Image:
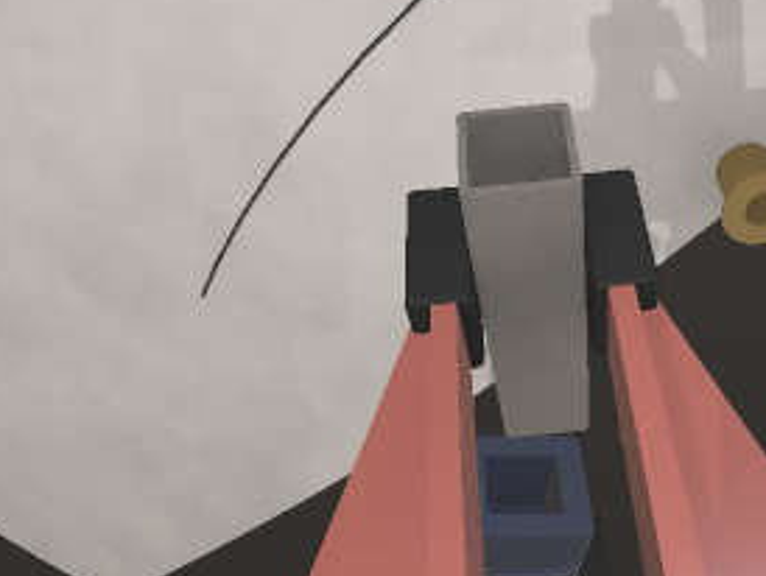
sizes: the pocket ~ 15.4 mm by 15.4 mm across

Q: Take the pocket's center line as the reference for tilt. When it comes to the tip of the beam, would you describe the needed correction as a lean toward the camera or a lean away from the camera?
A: Toward
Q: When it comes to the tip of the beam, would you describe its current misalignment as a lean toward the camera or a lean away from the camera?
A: Away
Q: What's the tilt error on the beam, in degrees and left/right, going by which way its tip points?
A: 9° right
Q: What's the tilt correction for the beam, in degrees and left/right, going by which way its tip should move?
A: 9° left
